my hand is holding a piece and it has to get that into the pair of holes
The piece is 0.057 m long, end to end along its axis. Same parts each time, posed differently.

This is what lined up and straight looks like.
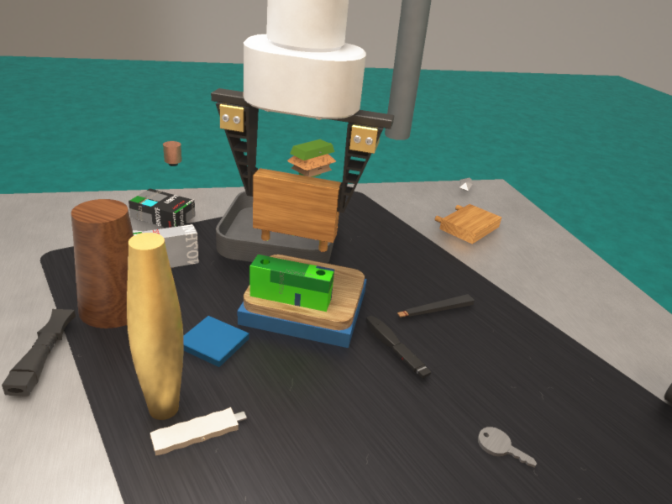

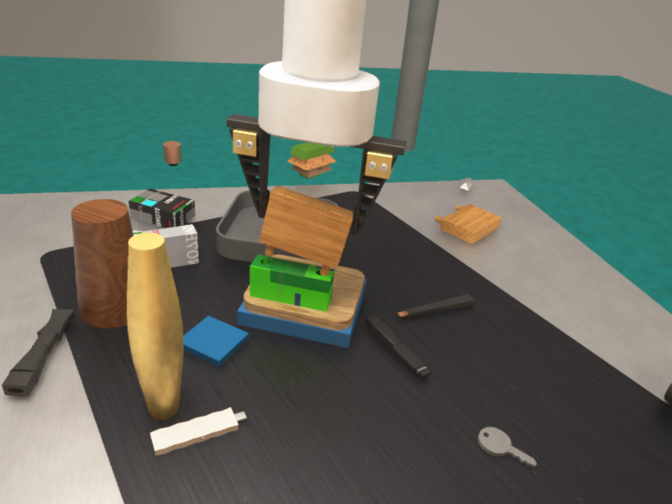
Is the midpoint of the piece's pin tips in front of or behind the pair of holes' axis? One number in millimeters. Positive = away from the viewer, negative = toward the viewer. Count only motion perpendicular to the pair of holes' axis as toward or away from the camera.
-4.2

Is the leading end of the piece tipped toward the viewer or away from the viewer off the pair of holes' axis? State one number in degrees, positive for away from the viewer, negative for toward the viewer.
-2

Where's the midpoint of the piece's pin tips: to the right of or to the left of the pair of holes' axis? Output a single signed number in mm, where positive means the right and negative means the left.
2.6

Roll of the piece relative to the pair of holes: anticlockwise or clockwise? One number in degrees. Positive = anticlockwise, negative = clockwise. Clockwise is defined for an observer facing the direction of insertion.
0
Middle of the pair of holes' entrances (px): [292, 267]

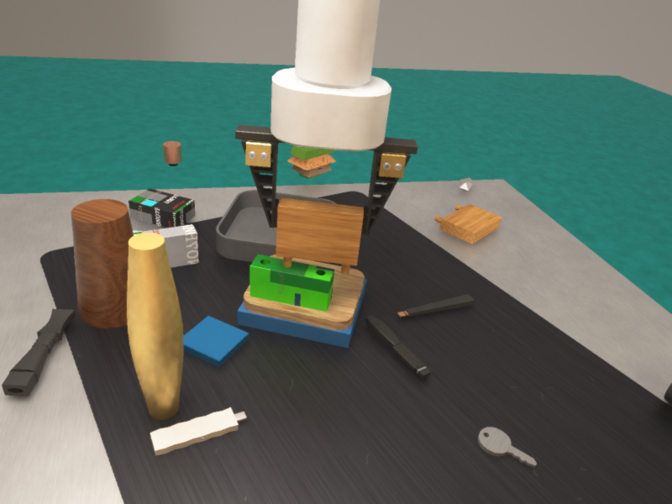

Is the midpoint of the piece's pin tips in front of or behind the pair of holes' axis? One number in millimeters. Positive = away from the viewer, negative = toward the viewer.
-3.1

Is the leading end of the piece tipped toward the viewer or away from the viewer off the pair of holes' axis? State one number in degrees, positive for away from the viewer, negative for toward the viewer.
0

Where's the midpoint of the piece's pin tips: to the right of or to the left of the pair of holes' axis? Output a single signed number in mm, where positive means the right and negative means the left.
19.0

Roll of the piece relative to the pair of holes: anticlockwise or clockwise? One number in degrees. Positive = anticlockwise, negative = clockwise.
8
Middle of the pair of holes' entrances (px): [292, 267]

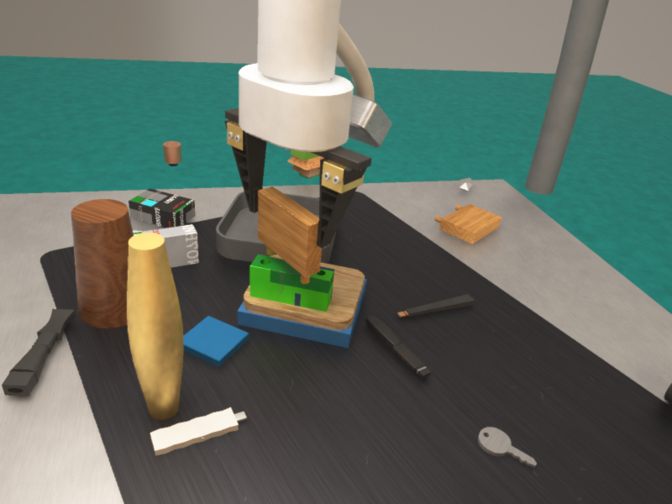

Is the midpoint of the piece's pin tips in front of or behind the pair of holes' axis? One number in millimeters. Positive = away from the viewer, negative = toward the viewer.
-4.8

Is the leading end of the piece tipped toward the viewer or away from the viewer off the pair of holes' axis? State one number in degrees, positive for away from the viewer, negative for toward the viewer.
2

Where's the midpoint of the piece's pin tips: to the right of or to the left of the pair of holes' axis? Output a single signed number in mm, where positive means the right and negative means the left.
-4.5

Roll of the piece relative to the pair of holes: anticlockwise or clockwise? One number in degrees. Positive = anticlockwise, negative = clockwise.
-38
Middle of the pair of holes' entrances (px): [292, 267]

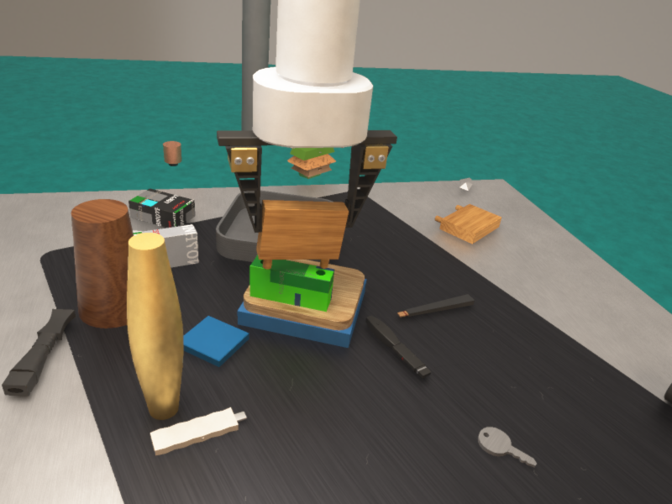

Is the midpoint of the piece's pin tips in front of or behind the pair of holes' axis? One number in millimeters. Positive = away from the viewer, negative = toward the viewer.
-2.9

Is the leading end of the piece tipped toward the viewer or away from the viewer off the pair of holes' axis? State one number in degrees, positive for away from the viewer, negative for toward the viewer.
2

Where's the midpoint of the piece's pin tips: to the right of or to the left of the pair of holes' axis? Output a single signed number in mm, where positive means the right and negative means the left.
2.4

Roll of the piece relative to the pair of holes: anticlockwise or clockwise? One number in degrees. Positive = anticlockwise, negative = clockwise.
28
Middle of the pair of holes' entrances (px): [292, 267]

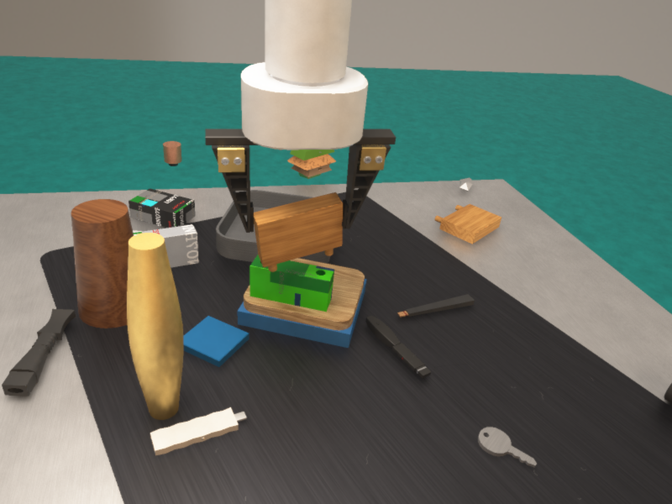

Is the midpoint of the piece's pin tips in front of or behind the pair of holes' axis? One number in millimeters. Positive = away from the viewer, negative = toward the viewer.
-5.2

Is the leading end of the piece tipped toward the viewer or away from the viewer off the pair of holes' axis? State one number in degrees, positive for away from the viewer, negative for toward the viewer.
15

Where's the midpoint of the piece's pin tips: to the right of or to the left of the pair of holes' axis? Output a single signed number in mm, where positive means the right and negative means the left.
6.5

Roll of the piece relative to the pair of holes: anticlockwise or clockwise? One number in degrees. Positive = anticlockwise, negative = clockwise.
34
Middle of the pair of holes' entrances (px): [292, 267]

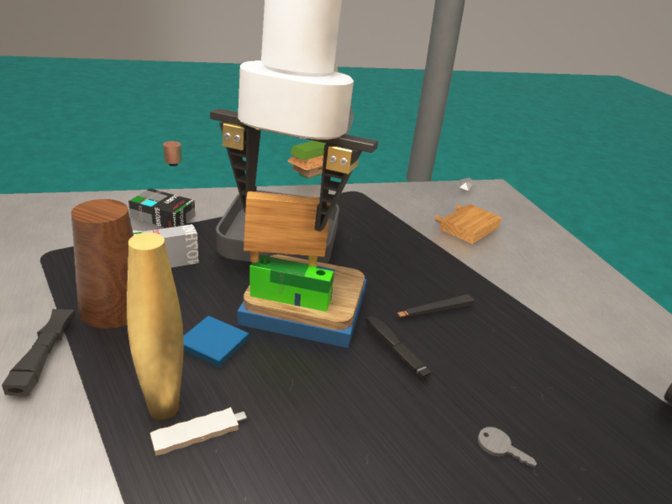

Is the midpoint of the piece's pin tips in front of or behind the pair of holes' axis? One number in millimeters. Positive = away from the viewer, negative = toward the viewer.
3.2

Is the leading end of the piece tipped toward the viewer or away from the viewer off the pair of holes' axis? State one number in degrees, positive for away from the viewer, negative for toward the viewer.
-5

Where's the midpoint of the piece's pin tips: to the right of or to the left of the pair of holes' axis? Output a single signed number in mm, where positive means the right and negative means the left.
-7.8

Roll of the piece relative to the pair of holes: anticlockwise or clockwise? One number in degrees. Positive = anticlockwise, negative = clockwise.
16
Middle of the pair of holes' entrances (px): [292, 267]

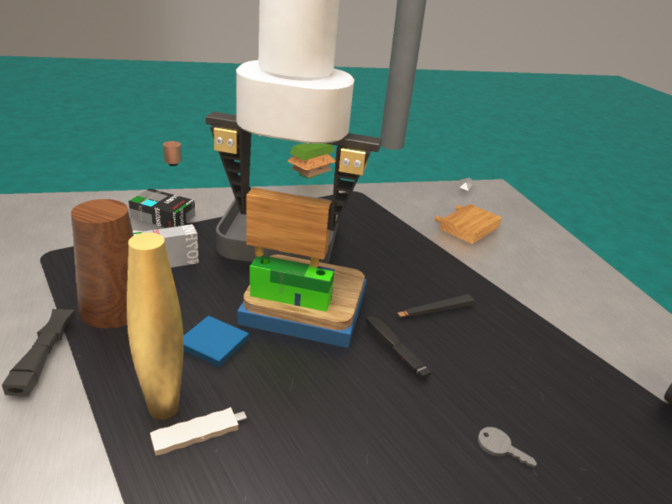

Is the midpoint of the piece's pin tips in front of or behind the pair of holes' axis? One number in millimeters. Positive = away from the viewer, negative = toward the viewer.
5.8

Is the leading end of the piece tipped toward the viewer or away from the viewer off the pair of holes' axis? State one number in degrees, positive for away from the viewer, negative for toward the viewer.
0

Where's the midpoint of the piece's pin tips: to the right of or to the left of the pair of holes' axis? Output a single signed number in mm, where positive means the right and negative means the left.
-5.3

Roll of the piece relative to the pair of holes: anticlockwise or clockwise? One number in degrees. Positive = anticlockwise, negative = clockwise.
0
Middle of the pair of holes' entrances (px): [292, 267]
